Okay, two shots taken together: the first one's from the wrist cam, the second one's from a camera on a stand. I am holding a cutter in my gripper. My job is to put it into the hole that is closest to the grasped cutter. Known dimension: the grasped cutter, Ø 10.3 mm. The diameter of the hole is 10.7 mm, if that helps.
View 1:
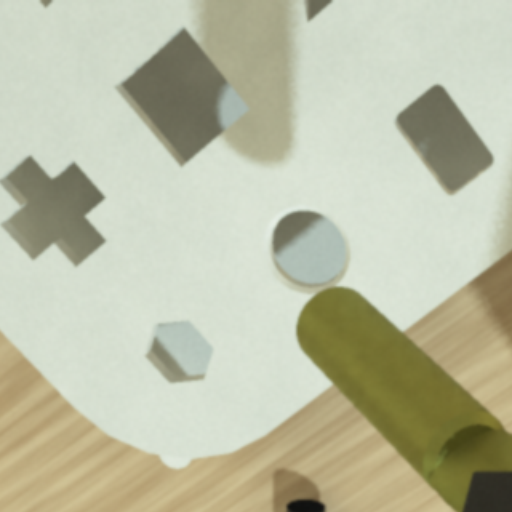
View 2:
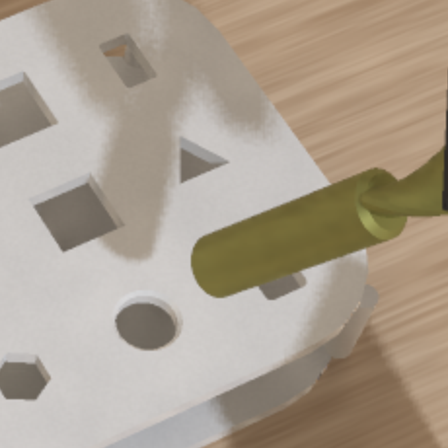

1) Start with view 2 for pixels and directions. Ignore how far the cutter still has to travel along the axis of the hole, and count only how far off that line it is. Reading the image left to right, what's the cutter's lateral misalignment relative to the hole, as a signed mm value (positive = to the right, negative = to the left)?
+7.3 mm

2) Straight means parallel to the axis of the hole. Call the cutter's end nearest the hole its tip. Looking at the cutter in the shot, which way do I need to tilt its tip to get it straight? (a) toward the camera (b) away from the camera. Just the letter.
a

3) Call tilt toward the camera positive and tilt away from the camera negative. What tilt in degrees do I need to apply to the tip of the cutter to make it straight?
+5.1°

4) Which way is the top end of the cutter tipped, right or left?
It's tipped right.

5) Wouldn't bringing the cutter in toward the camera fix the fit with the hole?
No
